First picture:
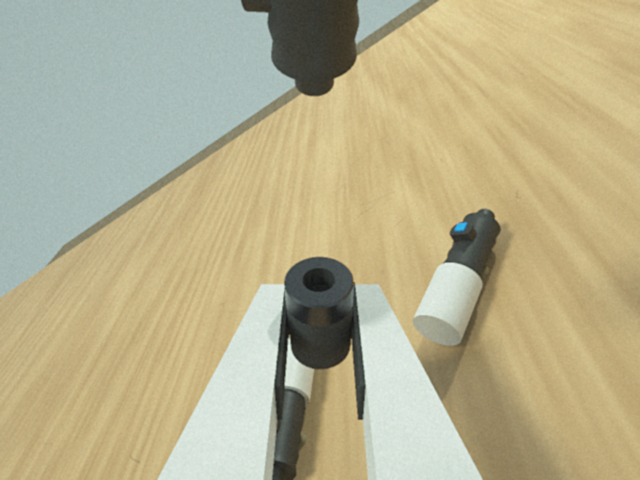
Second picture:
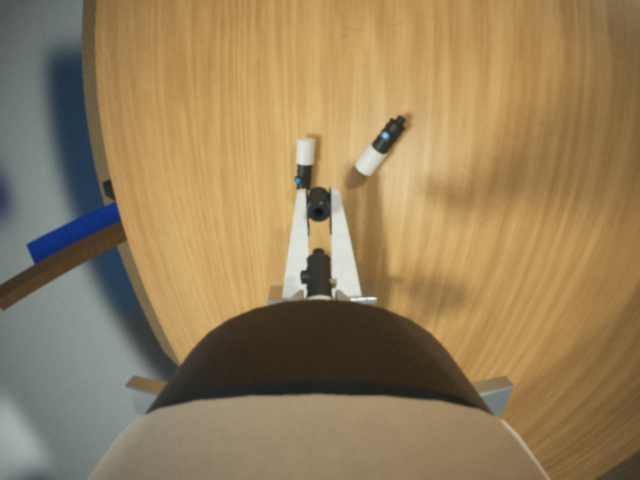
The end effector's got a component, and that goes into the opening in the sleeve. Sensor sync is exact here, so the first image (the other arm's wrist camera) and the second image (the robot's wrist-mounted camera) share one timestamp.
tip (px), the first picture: [314, 83]
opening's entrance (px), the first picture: [318, 279]
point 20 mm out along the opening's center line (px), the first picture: [316, 209]
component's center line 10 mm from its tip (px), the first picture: [313, 28]
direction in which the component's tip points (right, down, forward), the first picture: [0.00, 0.53, 0.85]
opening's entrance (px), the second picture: [318, 212]
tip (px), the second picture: [318, 251]
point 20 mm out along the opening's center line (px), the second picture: [318, 229]
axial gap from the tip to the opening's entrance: 44.1 mm
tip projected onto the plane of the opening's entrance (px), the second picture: [318, 209]
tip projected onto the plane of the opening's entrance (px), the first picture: [319, 270]

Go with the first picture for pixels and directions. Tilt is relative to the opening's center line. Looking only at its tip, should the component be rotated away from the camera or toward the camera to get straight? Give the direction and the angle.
Toward the camera, 16°

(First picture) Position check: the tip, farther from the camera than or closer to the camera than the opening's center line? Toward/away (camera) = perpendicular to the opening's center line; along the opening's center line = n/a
farther

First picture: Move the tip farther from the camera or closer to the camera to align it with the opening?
closer

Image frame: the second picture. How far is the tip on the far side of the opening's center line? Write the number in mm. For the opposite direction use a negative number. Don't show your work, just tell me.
-2.7

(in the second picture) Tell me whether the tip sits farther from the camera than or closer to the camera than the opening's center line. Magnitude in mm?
closer, 2.7 mm
